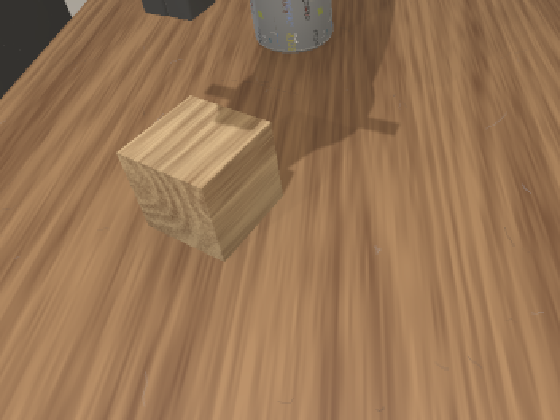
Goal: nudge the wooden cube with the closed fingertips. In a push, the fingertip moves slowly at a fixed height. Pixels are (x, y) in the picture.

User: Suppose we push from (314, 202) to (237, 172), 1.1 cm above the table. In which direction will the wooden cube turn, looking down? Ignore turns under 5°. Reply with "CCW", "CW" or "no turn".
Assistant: CCW

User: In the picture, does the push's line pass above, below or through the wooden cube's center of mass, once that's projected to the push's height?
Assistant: Above it
